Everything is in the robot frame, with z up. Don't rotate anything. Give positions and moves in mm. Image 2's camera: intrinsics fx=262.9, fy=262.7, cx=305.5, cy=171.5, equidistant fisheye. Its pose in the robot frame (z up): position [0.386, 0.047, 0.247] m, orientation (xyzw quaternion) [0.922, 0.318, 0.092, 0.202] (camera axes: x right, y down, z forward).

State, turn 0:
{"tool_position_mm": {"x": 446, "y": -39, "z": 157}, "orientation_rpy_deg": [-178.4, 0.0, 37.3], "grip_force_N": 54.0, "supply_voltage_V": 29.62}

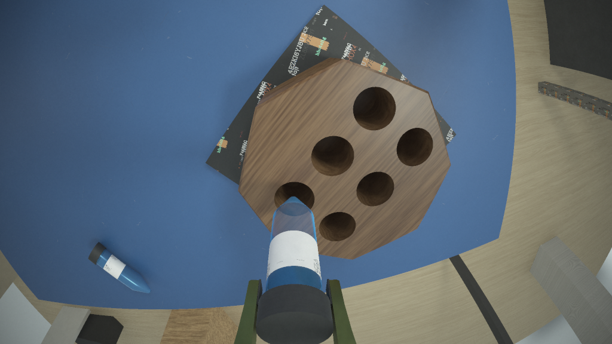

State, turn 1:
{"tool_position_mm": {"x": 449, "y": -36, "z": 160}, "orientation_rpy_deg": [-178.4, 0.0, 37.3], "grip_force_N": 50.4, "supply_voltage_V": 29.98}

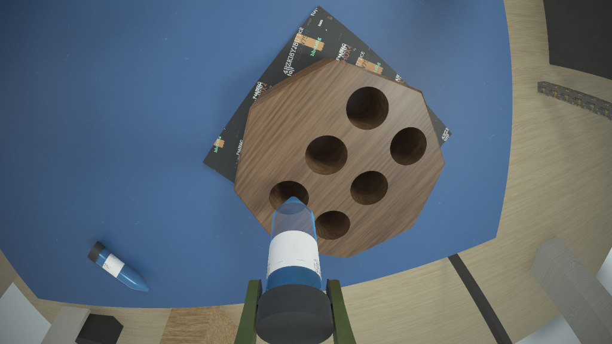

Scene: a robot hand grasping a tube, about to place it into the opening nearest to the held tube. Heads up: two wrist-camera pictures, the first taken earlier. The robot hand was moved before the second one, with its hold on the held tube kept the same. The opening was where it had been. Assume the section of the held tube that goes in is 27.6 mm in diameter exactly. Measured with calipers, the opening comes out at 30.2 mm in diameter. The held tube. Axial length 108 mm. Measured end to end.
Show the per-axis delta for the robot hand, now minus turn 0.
{"x": 3, "y": 3, "z": 3}
